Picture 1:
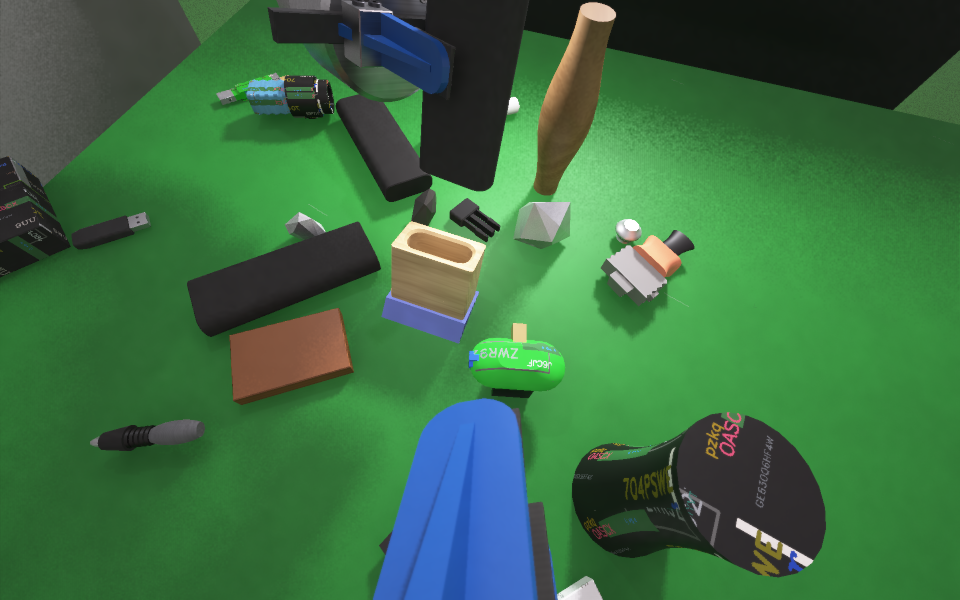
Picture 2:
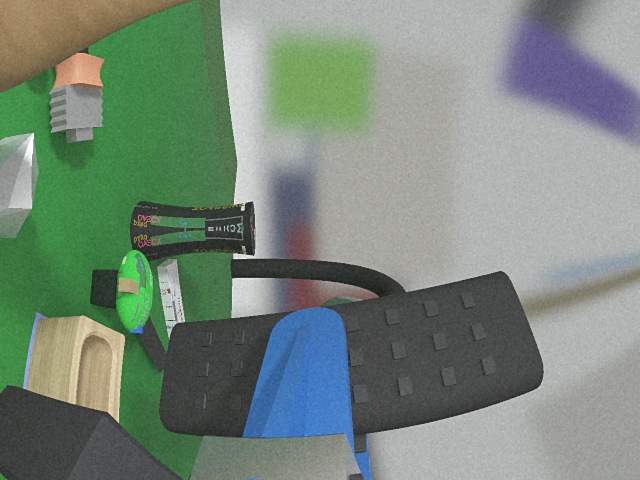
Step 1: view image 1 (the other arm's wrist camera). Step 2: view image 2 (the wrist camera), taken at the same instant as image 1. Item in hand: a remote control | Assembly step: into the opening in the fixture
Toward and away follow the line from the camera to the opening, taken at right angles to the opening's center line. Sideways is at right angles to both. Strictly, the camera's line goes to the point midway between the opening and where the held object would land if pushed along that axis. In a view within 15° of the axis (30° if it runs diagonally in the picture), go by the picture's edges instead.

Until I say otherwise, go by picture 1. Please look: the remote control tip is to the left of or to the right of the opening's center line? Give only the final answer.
Right

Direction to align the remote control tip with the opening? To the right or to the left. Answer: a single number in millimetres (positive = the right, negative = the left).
-4.2

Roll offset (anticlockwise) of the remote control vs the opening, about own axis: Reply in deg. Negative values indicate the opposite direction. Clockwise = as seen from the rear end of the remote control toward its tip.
-8

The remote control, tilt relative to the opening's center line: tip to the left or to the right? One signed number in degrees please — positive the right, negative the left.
1

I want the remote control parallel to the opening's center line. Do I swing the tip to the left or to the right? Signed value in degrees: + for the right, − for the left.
-1

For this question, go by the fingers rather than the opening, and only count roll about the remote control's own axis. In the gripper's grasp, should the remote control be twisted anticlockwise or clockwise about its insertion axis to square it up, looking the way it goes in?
Clockwise

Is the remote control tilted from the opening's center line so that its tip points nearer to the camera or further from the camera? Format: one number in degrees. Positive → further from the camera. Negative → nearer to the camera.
1
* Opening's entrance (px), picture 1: (440, 245)
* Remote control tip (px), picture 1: (456, 175)
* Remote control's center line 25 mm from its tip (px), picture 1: (461, 130)
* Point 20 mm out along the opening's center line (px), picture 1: (443, 219)
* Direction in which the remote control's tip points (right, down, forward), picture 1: [-0.15, 0.69, 0.71]
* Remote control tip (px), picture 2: (178, 377)
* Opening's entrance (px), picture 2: (97, 381)
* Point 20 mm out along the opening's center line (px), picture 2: (124, 384)
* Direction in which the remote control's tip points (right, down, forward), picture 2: [-0.98, 0.18, 0.12]
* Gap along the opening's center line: 49.9 mm
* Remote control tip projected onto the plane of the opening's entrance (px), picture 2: (96, 372)
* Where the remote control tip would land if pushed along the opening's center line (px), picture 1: (446, 246)

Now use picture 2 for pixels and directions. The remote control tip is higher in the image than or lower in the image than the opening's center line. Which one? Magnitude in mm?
Higher, 4.3 mm

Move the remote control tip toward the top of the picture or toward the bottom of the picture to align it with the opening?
Down
